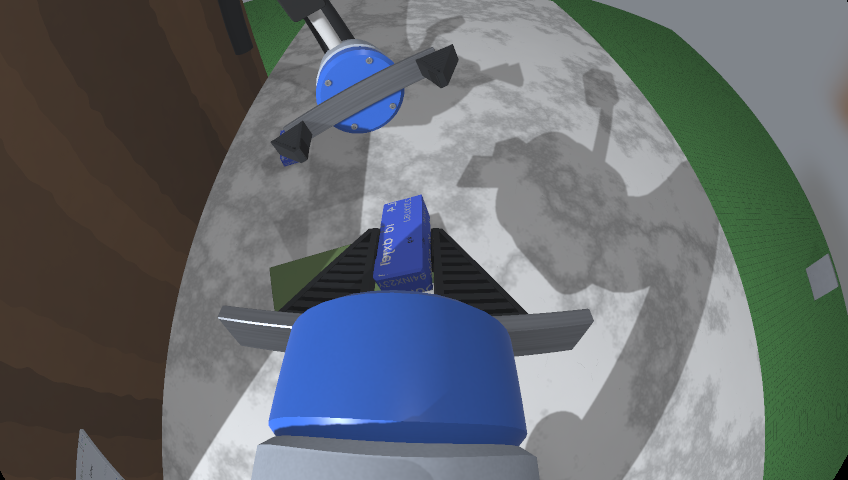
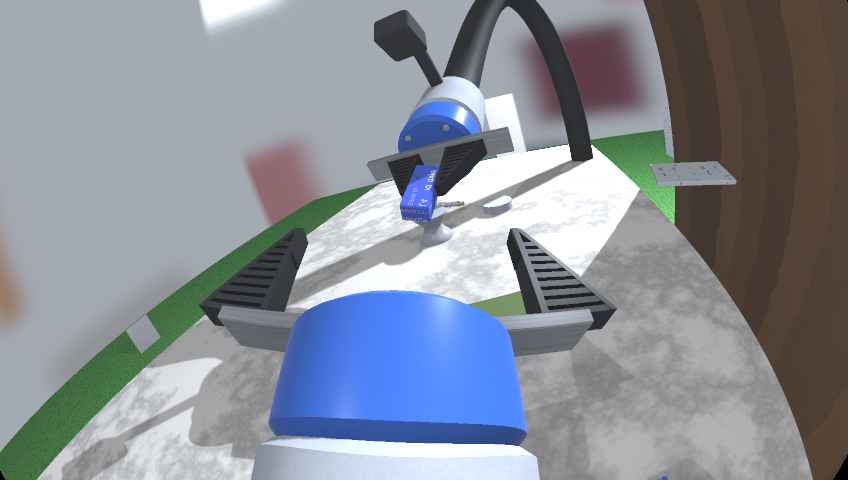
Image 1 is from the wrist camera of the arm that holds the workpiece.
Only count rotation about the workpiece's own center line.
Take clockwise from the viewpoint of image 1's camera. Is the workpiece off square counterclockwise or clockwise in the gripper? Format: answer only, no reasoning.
counterclockwise
